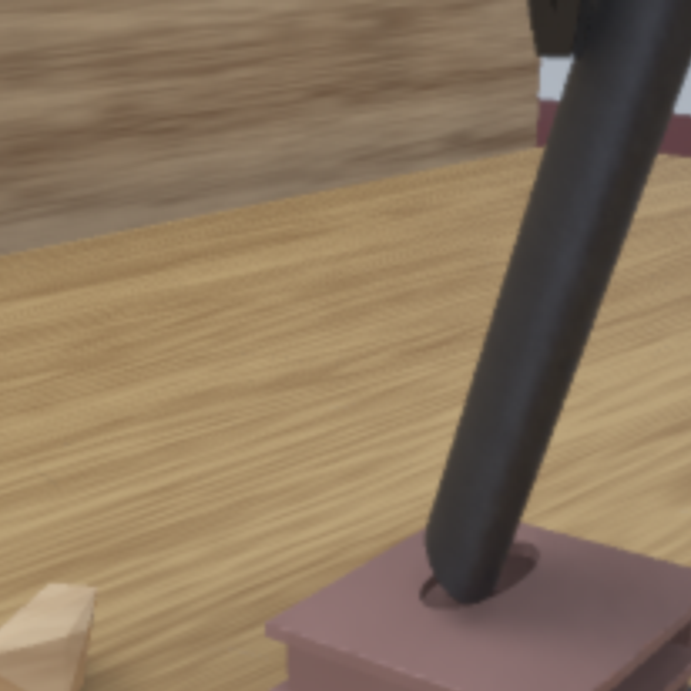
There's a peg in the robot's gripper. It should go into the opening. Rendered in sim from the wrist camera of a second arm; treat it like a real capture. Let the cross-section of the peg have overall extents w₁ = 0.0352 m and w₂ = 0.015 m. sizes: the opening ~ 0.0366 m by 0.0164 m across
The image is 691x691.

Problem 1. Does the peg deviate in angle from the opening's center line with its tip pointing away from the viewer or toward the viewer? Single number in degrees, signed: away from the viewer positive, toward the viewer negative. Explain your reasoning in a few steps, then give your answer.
If it were straight, the peg would be seen about 65° from end-on
It's seen about 58° from end-on
Its top leans 65 - 58 = 7° toward the viewer, so its tip points away from the viewer
=> 7
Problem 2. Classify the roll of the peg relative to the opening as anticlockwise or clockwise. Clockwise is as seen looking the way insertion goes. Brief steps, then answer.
Across its tip, its midline runs from (429, 548) to (491, 560)
Matched to the opening, that would run from (435, 538) to (486, 570)
So it's rolled about 37° anticlockwise
=> anticlockwise
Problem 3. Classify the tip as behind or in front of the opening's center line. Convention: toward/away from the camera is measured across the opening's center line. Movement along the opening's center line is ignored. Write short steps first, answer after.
Tip at (460, 554), opening at (481, 573)
Gap along the axis ≈ 7.1 mm
Pushed straight in, it lands at (459, 587)
Its miss has a component of 14.9 px toward the viewer
Scale that way ≈ 2.22 px/mm
Offset = 14.9 / 2.22 = 6.7 mm
=> in front
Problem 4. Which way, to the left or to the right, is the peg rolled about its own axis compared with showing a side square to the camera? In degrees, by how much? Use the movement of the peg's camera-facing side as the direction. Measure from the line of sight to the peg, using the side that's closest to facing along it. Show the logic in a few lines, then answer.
Across its tip, its midline runs from (429, 548) to (491, 560)
Square to the camera, that would run from (429, 544) to (491, 564)
So it's rolled about 13° to the right
=> right, 13 deg
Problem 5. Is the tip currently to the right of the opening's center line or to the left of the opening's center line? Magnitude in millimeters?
left, 4.2 mm
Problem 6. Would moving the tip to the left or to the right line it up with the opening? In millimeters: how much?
right, 4.2 mm
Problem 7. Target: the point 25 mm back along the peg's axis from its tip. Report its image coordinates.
(499, 440)
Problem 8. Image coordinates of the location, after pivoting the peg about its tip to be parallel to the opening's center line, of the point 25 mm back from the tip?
(465, 427)
